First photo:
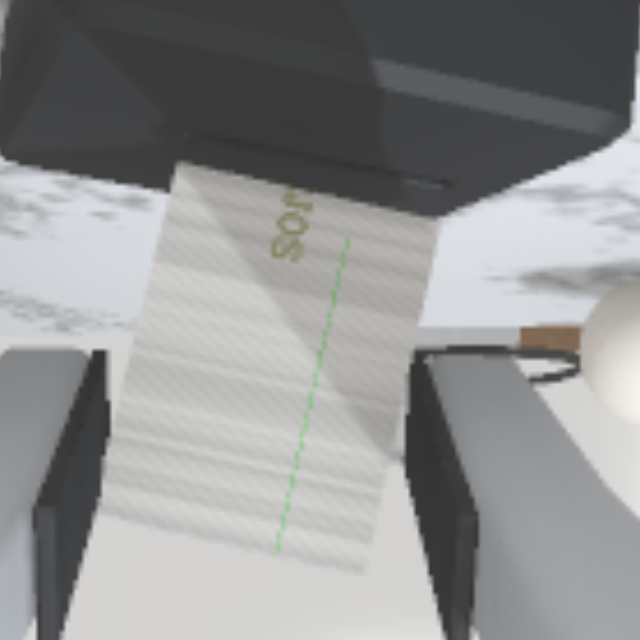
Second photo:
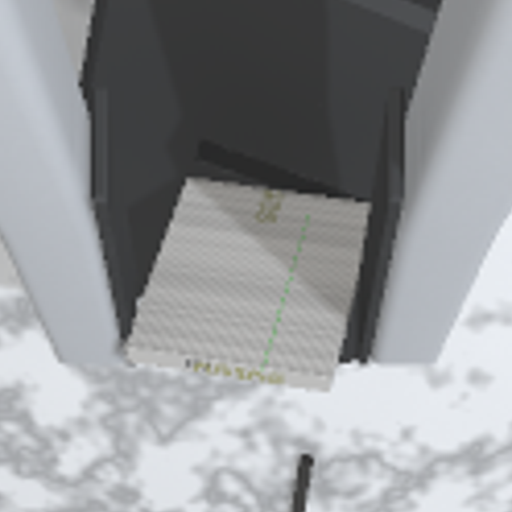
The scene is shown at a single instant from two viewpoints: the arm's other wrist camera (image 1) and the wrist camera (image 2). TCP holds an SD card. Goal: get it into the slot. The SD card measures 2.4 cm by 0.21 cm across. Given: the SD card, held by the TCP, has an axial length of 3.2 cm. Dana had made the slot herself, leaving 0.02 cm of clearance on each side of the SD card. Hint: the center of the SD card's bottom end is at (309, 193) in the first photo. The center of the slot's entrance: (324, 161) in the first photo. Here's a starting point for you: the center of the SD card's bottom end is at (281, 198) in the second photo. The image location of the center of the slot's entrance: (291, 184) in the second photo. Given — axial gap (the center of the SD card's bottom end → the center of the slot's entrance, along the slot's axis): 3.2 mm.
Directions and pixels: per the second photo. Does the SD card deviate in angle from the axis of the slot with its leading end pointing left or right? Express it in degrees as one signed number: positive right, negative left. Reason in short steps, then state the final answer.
Leading end at (281, 198)
30 mm back along its center line: (230, 358)
If it were straight, that would be at (257, 369)
The difference has a component of 28.6 px left
At about 8.69 px/mm, that's 28.6 / 8.69 = 3.3 mm
Its tail end leans asin(3.3 / 30) = 6° that way, so its leading end points right
So: 6
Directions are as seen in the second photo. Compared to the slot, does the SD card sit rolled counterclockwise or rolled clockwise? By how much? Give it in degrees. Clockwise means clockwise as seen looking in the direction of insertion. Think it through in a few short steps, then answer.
Across its leading end, its midline runs from (188, 185) to (375, 211)
Matched to the slot, that would run from (191, 157) to (369, 237)
So it's rolled about 17° counterclockwise
So: counterclockwise, 17°
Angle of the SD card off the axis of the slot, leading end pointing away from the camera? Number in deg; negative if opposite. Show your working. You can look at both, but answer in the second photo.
If it were straight, the SD card would be seen about 35° from end-on
It's seen about 34° from end-on
Its tail end leans 35 - 34 = 1° closer to the camera, so its leading end points farther from the camera
So: 1
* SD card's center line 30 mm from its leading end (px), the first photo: (232, 522)
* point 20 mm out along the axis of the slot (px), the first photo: (298, 381)
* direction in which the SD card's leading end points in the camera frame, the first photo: [0.23, -0.96, 0.14]
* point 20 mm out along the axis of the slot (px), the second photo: (277, 293)
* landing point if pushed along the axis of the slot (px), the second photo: (283, 181)
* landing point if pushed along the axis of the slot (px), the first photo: (313, 158)
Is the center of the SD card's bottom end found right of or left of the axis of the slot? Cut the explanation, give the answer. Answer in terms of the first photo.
left
